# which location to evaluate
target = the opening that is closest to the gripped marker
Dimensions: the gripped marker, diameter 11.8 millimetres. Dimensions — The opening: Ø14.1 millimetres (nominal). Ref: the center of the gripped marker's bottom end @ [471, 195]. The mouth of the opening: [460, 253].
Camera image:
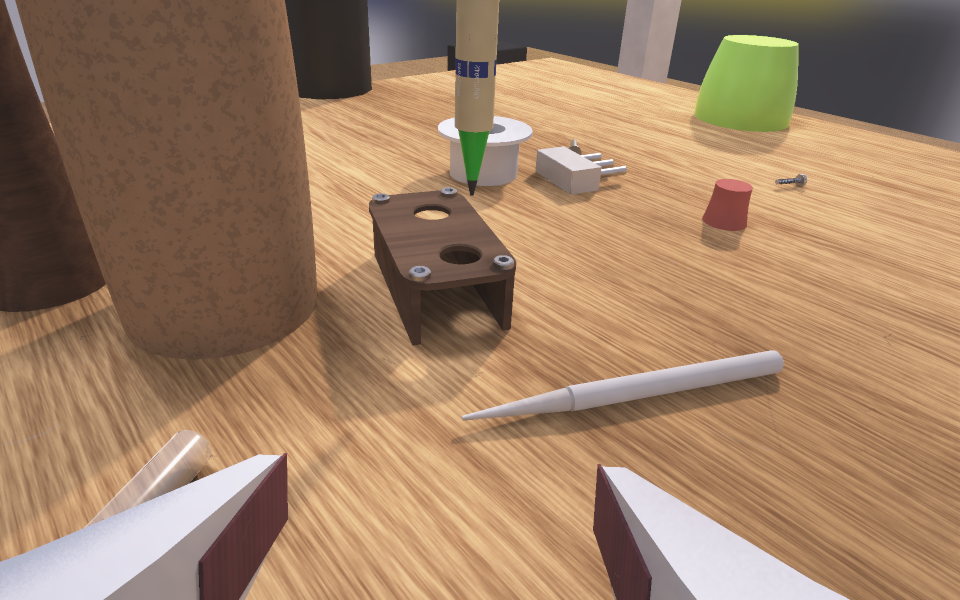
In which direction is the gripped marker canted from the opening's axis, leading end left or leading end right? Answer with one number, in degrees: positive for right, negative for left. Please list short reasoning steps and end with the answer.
Leading end at [471, 195]
50 mm back along its center line: [477, 28]
If it were straight, that would be at [477, 28]
The difference has a component of 0.0 px left
At about 3.55 px/mm, that's 0.0 / 3.55 = 0.0 mm
Its top leans asin(0.0 / 50) = 0° that way
So: 0
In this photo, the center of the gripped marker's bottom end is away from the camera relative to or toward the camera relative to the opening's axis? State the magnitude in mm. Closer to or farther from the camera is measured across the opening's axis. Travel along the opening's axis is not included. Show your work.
Leading end at [471, 195], opening at [460, 253]
Gap along the axis ≈ 20.2 mm
Pushed straight in, it lands at [470, 250]
Its miss has a component of 3.4 px away from the camera
Scale that way ≈ 1.34 px/mm
Offset = 3.4 / 1.34 = 2.5 mm
So: 2.5 mm away
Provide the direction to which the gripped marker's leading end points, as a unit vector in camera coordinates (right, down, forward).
[-0.04, 0.85, 0.52]
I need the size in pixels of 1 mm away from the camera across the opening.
1.4
